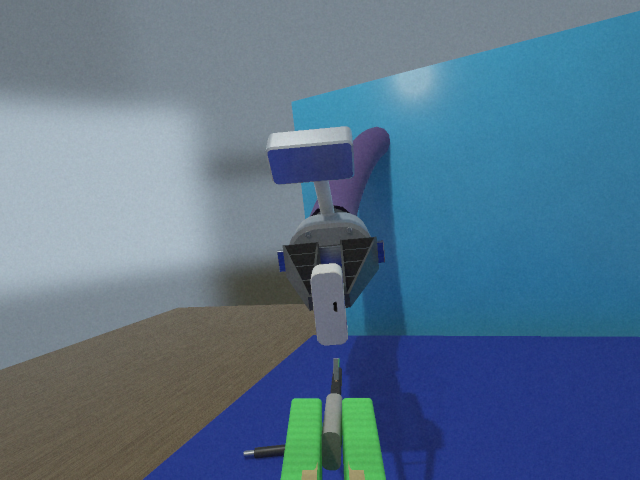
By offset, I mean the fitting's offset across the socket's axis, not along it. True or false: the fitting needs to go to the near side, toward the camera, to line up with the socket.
True

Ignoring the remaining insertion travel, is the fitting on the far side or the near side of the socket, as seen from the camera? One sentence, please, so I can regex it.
It is on the far side.

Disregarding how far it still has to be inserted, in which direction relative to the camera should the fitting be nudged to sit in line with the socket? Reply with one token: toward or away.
toward

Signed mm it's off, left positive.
-1 mm

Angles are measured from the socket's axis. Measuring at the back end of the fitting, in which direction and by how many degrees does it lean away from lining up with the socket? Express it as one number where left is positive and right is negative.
+3°

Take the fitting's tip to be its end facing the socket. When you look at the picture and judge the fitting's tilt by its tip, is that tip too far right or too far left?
The tip is too far right.

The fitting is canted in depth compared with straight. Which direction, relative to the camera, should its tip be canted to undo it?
Toward the camera

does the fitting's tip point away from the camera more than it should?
yes
